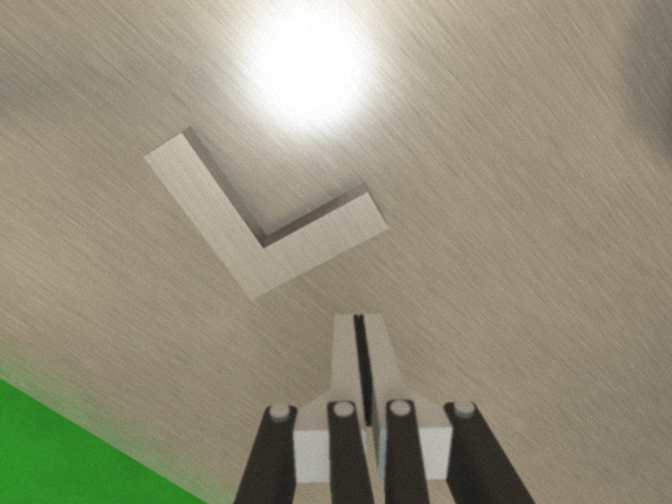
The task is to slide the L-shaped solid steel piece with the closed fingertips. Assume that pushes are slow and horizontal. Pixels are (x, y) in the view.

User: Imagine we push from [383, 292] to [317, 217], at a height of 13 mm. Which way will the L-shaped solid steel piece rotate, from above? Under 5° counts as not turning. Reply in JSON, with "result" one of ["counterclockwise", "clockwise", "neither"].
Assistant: {"result": "counterclockwise"}
